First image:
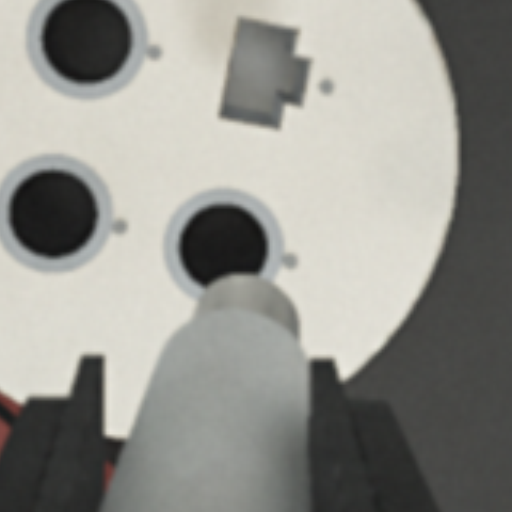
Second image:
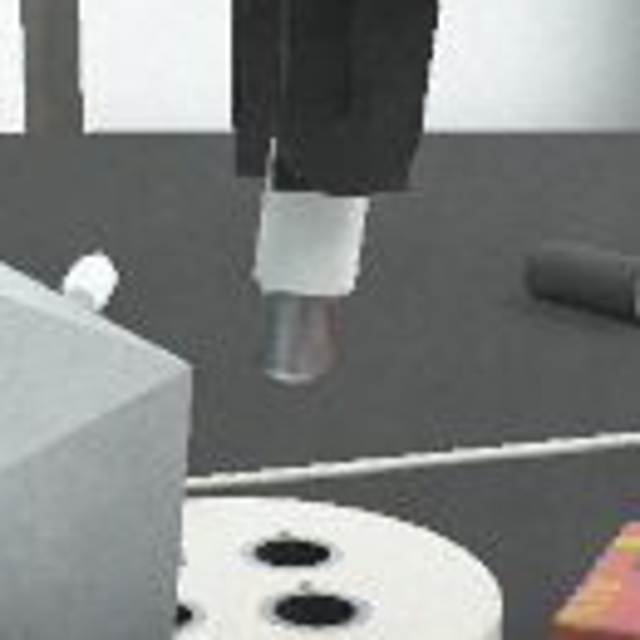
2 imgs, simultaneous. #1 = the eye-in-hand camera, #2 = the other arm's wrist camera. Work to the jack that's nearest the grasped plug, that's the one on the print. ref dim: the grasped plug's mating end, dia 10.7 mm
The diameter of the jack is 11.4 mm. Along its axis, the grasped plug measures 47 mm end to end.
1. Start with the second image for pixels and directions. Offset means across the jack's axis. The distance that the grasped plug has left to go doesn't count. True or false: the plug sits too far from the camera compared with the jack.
True
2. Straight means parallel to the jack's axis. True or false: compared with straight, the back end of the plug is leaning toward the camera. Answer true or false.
true
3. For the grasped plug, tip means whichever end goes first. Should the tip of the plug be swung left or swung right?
It should be swung right.
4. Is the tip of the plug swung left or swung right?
It's swung left.
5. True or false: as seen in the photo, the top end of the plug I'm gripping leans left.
False
